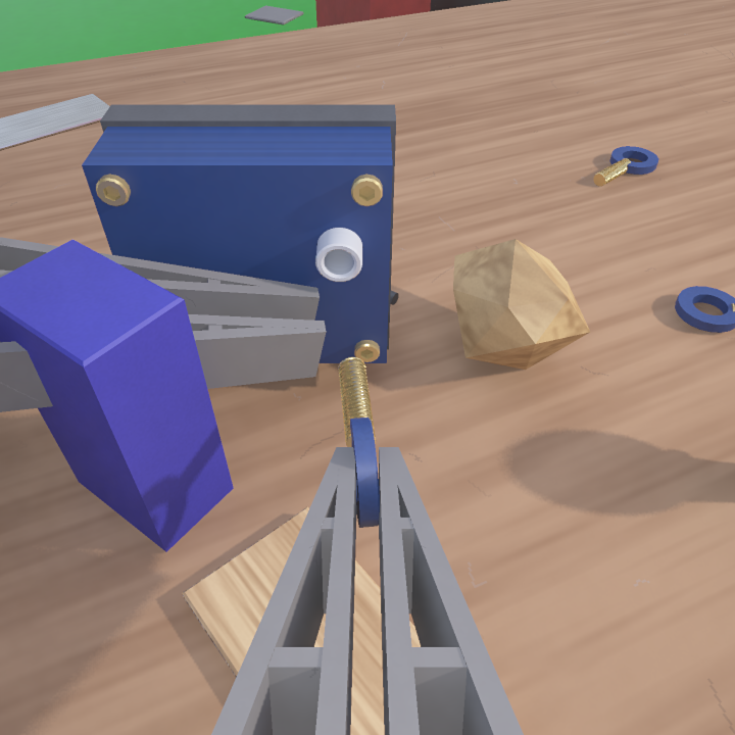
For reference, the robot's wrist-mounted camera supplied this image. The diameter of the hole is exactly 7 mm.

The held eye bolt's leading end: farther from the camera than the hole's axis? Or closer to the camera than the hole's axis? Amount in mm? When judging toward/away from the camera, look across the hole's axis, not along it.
Farther, 9.9 mm
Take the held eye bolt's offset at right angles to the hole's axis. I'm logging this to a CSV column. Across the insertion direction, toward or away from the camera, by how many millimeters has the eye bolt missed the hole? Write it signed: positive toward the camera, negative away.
-9.9
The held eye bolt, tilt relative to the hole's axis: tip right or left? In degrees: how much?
Left, 6°
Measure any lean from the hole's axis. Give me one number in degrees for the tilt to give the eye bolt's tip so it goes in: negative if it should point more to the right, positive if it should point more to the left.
-6°
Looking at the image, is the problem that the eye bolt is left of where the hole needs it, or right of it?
It's right of it.
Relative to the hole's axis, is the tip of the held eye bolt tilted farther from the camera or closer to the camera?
Closer
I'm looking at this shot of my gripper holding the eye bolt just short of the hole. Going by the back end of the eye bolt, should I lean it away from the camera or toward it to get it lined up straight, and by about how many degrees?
Toward the camera, 3°
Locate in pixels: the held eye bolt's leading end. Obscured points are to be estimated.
(351, 366)
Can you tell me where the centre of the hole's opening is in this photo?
(338, 264)
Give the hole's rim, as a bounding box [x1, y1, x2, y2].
[323, 251, 354, 276]
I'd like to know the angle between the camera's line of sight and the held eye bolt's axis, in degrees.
48°
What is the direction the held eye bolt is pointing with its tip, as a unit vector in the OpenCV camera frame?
[-0.10, -0.74, 0.67]
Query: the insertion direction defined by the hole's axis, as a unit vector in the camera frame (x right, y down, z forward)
[0.00, -0.71, 0.71]
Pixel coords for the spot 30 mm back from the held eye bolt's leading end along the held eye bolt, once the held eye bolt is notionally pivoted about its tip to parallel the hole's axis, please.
(348, 482)
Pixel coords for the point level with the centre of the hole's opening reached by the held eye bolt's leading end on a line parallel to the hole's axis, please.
(353, 298)
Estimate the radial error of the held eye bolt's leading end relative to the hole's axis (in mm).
10.6 mm
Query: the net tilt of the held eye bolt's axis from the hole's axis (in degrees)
7°
